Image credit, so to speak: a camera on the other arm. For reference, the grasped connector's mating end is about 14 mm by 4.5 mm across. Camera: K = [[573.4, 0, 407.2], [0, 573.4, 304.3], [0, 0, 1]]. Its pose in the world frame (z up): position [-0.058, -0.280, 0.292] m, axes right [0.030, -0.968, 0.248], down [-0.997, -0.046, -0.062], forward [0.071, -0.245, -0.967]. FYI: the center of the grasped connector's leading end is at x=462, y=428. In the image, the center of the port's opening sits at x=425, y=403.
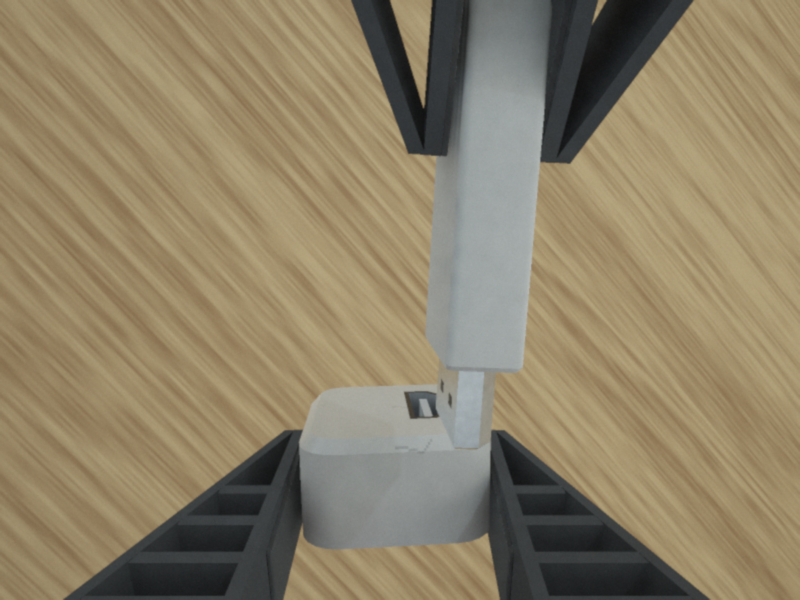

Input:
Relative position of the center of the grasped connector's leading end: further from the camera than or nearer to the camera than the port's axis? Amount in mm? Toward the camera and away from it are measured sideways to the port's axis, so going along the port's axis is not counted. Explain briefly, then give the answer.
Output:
Tip at x=462, y=428, port at x=425, y=403
Gap along the axis ≈ 6.8 mm
Pushed straight in, it lands at x=462, y=482
Its miss has a component of 76.1 px nearer to the camera
Scale that way ≈ 2.34 px/mm
Offset = 76.1 / 2.34 = 32.5 mm
So: nearer, 32.5 mm

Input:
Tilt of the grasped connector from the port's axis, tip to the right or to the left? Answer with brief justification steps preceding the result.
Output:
Tip at x=462, y=428
30 mm back along its center line: x=480, y=171
If it were straight, that would be at x=461, y=171
The difference has a component of 19.6 px to the right
At about 8.9 px/mm, that's 19.6 / 8.9 = 2.2 mm
Its back end leans asin(2.2 / 30) = 4° that way, so its tip points to the left
So: left

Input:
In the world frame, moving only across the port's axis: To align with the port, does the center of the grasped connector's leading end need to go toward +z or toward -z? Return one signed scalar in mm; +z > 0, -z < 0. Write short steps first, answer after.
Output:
Move to the right ≈ -5.2 mm, along [0.03, -0.95, 0.30]
Move further from the camera ≈ 32.5 mm, along [0.19, -0.29, -0.94]
z: -5.2 × 0.3 + 32.5 × -0.94 = -32.1 mm
So: -32.1

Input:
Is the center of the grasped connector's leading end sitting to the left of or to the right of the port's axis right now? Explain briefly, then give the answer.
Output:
Tip at x=462, y=428, port at x=425, y=403
Gap along the axis ≈ 6.8 mm
Pushed straight in, it lands at x=462, y=482
Its miss has a component of 34.7 px to the right
Scale that way ≈ 6.72 px/mm
Offset = 34.7 / 6.72 = 5.2 mm
So: right

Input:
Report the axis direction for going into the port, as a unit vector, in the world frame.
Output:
[-0.98, -0.09, -0.18]

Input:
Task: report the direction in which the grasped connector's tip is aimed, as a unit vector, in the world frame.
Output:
[-0.98, -0.02, -0.19]

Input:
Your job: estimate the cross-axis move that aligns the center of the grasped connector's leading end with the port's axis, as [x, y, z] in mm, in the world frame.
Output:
[6.1, -4.5, -32.1]

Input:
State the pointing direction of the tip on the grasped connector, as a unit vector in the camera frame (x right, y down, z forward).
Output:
[-0.06, 0.99, 0.12]

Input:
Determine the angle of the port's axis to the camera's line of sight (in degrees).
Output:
73°

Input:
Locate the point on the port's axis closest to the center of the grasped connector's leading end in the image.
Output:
x=425, y=366
